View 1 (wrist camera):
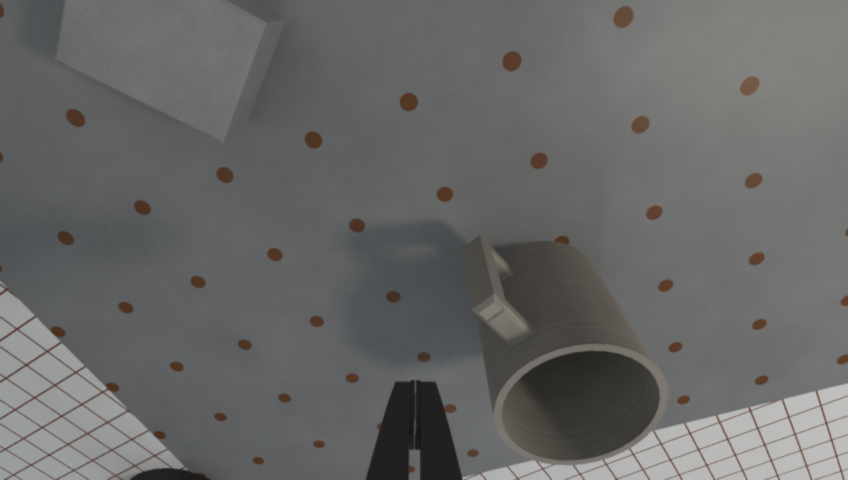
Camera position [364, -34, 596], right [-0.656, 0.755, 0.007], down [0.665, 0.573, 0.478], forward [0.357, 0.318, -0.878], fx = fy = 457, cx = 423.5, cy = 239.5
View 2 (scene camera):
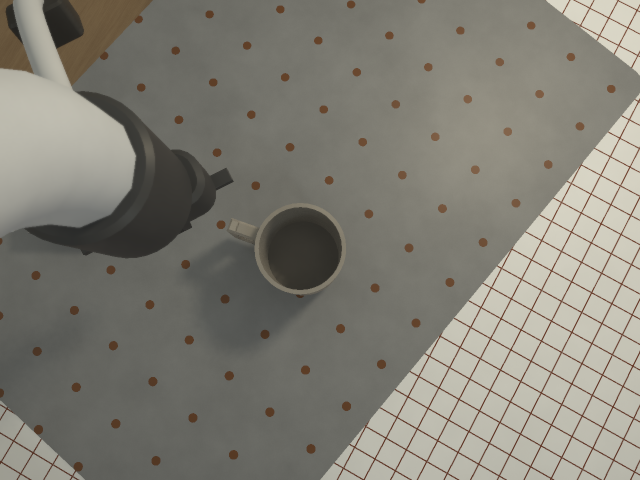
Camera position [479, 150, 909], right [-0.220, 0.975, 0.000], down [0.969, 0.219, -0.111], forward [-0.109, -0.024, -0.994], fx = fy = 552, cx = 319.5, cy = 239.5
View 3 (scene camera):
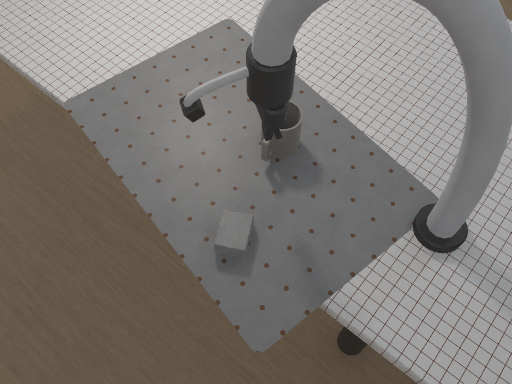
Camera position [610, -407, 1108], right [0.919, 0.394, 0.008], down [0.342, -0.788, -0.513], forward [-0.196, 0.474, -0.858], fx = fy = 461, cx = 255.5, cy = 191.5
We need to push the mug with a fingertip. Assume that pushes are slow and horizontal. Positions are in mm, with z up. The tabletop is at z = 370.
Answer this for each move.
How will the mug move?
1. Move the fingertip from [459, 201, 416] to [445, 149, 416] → It slides along with almost no turn.
